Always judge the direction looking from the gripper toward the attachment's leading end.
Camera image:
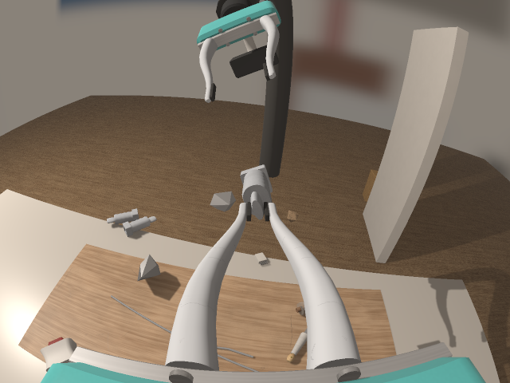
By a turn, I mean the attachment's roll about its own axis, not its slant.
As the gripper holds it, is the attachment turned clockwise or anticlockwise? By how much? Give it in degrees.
Anticlockwise, 18°
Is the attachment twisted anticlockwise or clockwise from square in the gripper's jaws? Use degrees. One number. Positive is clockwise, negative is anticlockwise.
-18
